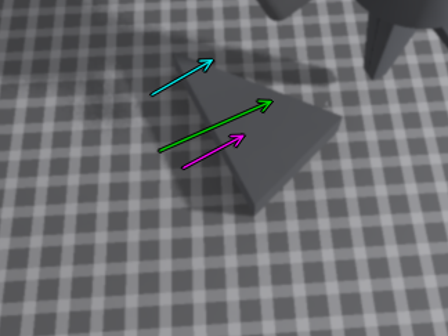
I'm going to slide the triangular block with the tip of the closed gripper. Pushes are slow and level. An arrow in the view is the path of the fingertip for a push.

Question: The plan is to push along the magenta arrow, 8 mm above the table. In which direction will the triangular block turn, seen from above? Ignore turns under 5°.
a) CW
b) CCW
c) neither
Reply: c

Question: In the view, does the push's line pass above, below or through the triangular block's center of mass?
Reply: Through it

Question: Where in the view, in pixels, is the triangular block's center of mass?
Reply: (254, 128)

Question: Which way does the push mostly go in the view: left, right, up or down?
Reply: right

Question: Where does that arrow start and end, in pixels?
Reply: From (183, 167) to (242, 135)
